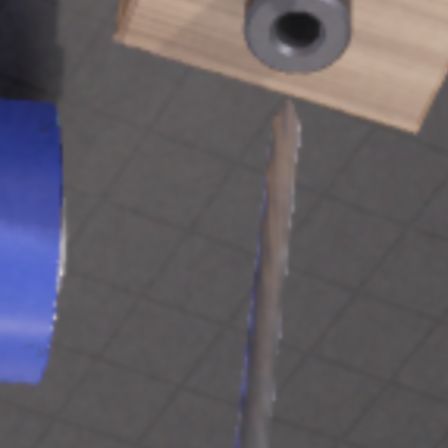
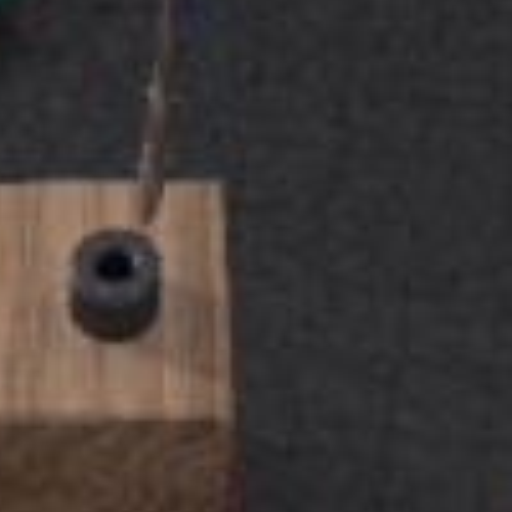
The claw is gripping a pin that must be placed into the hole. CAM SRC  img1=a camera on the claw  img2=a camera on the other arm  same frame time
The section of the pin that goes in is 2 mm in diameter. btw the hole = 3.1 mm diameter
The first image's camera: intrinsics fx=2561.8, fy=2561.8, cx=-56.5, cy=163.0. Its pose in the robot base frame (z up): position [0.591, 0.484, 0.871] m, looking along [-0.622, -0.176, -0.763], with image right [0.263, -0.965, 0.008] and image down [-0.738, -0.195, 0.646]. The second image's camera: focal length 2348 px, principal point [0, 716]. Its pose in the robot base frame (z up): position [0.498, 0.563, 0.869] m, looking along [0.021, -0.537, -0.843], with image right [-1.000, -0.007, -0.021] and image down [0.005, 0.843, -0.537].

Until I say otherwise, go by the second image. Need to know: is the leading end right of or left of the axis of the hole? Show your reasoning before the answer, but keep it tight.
Leading end at [146, 224], hole at [115, 263]
Gap along the axis ≈ 4.8 mm
Pushed straight in, it lands at [143, 260]
Its miss has a component of 28.0 px right
Scale that way ≈ 12.41 px/mm
Offset = 28.0 / 12.41 = 2.3 mm
Final answer: Right

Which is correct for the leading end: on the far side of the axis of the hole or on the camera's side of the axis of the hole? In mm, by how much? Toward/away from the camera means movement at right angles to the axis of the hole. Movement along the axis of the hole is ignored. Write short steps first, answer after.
The second image: leading end at [146, 224], hole at [115, 263]
The first image: leading end at [288, 100], hole at [297, 33]
Let g be the gap along the axis, d the offset away from the second image's camera, and s the offset to the right in the second image
s ≈ 2.3 mm
In the second image it looks 3.1 mm out along the axis: 0.57 g + 0.82 d - 0.01 s = 3.1
In the first image it looks -0.4 mm across the axis (right is positive): 0.93 d - 0.37 s = -0.4
Solving: g = 4.8 mm, d = 0.5 mm
Final answer: Far side, 0.5 mm

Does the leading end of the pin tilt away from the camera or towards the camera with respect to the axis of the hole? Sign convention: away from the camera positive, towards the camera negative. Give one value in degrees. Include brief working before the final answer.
Leading end at [146, 224]
20 mm back along its center line: [170, 60]
If it were straight, that would be at [155, 56]
The difference has a component of 4.0 px towards the camera
At about 11.25 px/mm, that's 4.0 / 11.25 = 0.4 mm
Its back end leans asin(0.4 / 20) = 1° that way, so its leading end points away from the camera
Final answer: 1

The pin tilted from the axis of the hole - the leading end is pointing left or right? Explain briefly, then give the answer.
Leading end at [146, 224]
20 mm back along its center line: [170, 60]
If it were straight, that would be at [155, 56]
The difference has a component of 14.4 px right
At about 14.11 px/mm, that's 14.4 / 14.11 = 1.0 mm
Its back end leans asin(1.0 / 20) = 3° that way, so its leading end points left
Final answer: Left
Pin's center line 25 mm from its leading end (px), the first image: [261, 352]
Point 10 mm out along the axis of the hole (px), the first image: [293, 119]
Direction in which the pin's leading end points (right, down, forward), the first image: [0.17, -0.64, 0.75]
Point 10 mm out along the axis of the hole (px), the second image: [118, 187]
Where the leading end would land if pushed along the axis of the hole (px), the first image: [290, 59]

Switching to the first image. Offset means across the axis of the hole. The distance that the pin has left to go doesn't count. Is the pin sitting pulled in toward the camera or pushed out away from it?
Pushed out away from the camera, 2.3 mm.

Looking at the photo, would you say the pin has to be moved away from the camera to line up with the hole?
No
